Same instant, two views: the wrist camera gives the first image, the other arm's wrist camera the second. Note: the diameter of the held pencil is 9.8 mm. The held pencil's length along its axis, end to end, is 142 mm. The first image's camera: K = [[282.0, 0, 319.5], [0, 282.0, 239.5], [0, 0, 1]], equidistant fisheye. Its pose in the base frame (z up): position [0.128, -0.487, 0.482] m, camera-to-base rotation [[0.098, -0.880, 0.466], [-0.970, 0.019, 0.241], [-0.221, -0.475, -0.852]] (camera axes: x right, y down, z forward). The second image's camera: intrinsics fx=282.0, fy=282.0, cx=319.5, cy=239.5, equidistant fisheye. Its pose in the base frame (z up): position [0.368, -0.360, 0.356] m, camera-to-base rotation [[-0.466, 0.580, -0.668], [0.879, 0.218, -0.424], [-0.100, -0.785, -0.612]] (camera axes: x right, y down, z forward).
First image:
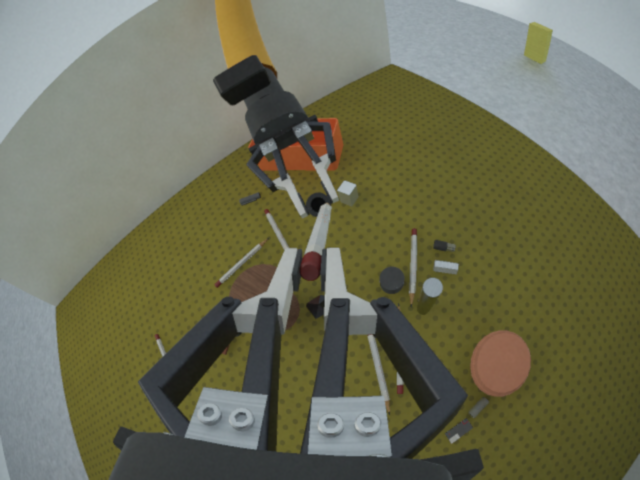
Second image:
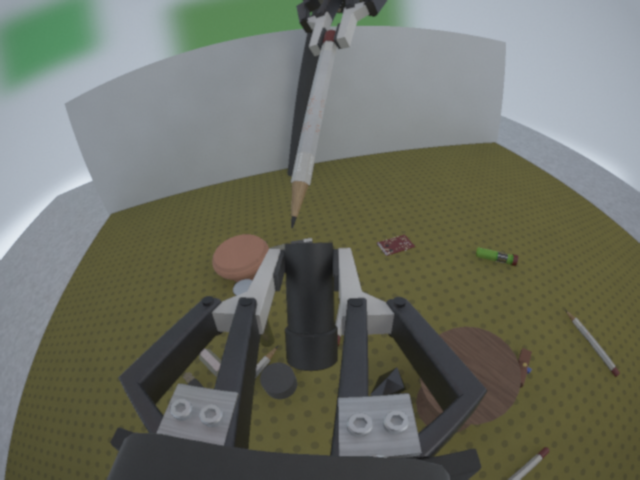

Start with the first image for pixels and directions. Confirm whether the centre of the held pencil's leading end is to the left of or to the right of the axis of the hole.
right
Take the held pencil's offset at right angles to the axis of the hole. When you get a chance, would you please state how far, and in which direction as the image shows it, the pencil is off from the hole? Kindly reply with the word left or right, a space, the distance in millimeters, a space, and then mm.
right 9 mm
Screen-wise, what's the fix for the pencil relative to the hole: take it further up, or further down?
Take it further down on the screen.
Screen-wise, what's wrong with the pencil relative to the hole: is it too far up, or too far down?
It's too far up on the screen.
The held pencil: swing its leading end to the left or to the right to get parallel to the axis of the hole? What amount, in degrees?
left, 5 degrees
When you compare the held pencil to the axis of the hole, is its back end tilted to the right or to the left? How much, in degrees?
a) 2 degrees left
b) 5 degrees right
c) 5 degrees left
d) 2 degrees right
c
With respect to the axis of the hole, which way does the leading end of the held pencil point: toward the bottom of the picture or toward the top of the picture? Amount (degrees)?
up, 13 degrees
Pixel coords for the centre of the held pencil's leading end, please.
(327, 203)
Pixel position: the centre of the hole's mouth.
(318, 204)
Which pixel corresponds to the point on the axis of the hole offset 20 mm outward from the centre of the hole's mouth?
(318, 204)
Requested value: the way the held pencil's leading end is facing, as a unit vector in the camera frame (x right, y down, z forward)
[0.08, -0.34, 0.94]
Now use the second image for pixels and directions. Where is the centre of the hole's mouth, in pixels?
(308, 243)
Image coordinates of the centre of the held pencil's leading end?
(292, 228)
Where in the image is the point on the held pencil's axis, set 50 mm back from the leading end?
(309, 139)
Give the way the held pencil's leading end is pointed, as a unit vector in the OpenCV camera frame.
[-0.16, 0.98, -0.15]
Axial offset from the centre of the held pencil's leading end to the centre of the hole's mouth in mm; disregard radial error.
8 mm
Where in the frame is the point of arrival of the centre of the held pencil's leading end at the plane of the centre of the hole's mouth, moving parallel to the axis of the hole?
(292, 243)
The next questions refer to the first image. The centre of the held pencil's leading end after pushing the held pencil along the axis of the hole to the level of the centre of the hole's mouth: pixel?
(327, 203)
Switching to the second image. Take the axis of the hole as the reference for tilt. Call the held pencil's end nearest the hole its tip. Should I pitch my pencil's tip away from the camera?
Yes.
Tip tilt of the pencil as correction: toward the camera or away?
As correction, the tip should be tilted 8° away from the camera.
